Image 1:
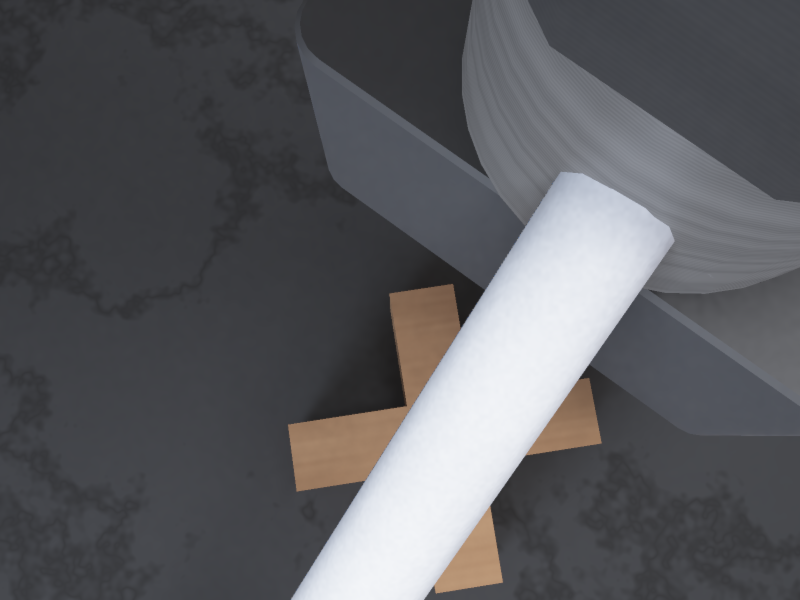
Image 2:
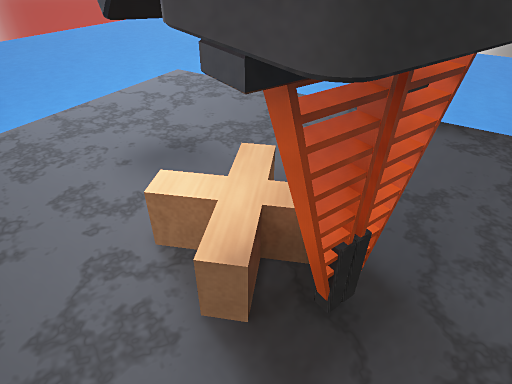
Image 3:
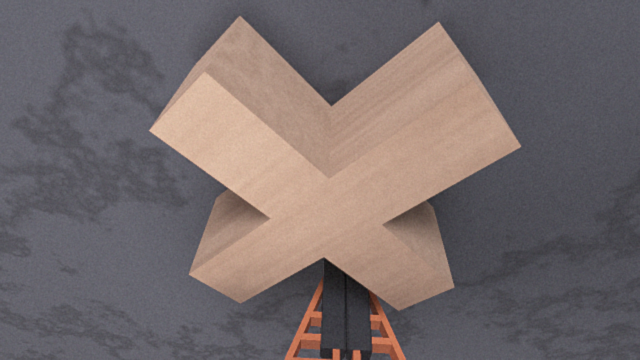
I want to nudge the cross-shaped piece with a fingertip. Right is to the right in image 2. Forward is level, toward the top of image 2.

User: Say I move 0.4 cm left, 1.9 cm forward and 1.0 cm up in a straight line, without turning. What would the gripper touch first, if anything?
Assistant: The cross-shaped piece
